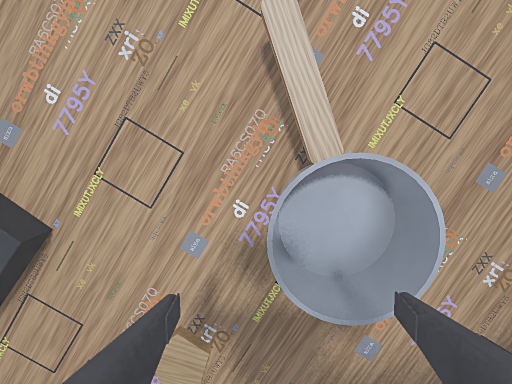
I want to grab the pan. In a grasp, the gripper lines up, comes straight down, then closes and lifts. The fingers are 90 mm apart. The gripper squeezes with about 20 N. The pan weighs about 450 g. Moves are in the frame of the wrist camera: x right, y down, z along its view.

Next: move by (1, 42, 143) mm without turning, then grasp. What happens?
A finger hits the pan on the way in.

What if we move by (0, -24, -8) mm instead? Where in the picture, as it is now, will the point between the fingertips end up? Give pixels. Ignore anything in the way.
(288, 249)

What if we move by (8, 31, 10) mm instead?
(302, 365)

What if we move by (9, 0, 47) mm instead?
(295, 277)
